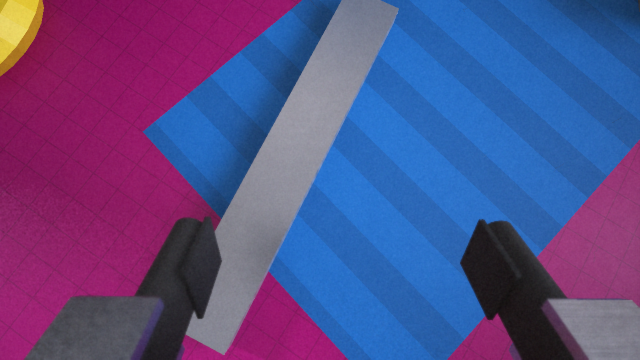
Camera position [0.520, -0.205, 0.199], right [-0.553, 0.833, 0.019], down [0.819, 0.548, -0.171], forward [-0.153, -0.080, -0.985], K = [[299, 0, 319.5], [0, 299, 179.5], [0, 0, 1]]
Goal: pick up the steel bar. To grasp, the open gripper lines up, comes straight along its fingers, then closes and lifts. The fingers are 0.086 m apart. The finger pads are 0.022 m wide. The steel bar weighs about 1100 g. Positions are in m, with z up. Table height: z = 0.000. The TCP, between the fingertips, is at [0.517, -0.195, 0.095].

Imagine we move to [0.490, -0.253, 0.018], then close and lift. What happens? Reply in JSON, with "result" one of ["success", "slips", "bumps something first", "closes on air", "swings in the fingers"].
{"result": "slips"}

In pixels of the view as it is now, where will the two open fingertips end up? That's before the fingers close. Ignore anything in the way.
[207, 148] and [345, 150]

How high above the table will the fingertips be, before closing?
0.018 m

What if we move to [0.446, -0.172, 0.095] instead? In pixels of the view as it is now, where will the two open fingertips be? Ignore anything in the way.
[383, 112] and [612, 116]

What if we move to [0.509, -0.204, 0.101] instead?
[203, 203] and [464, 206]
